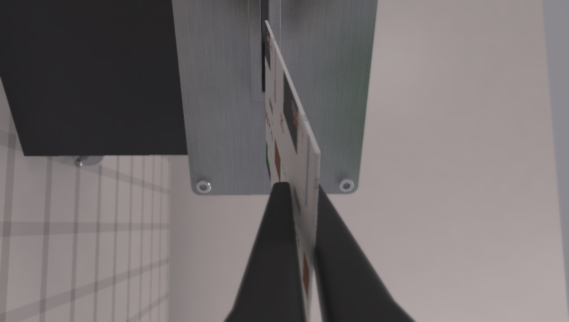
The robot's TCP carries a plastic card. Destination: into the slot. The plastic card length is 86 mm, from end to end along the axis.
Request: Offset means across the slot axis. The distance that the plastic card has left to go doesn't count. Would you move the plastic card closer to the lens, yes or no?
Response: Yes
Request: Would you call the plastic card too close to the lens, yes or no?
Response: No
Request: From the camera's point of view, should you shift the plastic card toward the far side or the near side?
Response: The near side
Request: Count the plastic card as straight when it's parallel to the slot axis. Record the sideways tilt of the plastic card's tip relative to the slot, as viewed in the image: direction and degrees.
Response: Left, 6°
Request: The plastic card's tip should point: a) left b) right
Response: b
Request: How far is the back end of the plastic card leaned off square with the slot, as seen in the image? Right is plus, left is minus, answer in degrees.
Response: 6°
